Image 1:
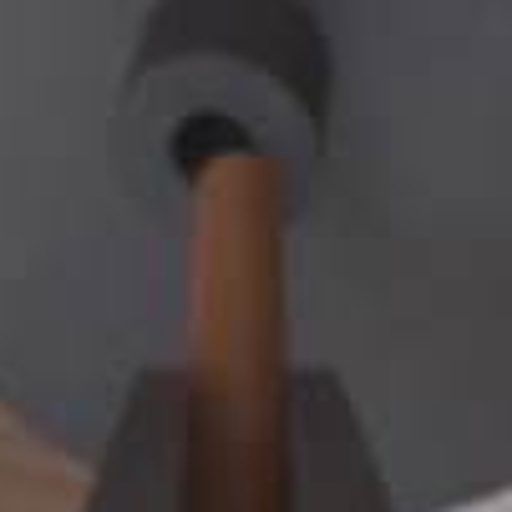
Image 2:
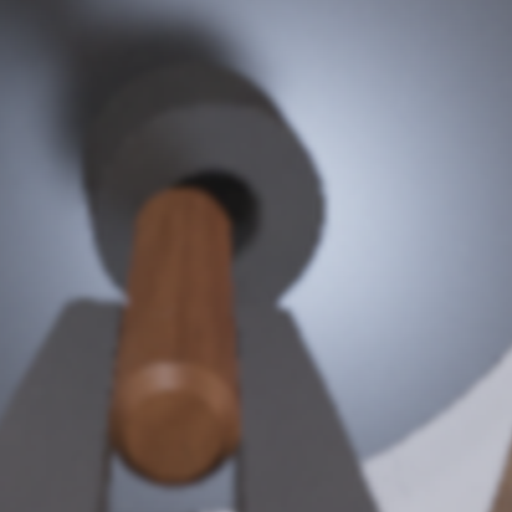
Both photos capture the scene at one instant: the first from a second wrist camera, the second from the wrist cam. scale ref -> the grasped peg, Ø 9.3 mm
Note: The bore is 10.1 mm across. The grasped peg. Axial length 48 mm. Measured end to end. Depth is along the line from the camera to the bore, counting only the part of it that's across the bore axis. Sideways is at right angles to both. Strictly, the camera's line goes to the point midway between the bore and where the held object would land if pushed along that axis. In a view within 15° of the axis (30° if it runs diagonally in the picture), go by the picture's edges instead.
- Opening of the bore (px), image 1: (213, 154)
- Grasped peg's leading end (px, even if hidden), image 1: (239, 178)
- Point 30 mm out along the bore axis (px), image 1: (161, 375)
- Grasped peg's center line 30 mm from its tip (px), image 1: (238, 435)
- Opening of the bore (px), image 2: (211, 218)
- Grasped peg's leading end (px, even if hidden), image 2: (181, 229)
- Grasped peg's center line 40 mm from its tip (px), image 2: (175, 385)
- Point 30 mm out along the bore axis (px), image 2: (265, 345)
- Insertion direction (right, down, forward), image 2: [-0.15, -0.24, 0.96]
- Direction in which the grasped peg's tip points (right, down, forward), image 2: [-0.01, -0.16, 0.99]
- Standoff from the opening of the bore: 3.2 mm
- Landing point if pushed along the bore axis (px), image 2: (177, 218)
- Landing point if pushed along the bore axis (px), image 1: (243, 158)

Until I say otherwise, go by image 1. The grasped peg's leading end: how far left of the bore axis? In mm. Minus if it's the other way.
-3.4

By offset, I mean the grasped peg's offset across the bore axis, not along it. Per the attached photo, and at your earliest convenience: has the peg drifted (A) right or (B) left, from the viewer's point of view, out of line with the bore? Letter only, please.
A

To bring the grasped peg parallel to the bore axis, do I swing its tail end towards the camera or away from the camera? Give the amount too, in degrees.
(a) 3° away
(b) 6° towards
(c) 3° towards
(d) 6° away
c

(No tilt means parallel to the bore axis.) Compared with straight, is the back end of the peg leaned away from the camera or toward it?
Away from the camera

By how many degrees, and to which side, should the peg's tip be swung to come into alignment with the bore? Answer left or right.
9 degrees, right

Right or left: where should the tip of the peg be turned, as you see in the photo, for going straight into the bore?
right
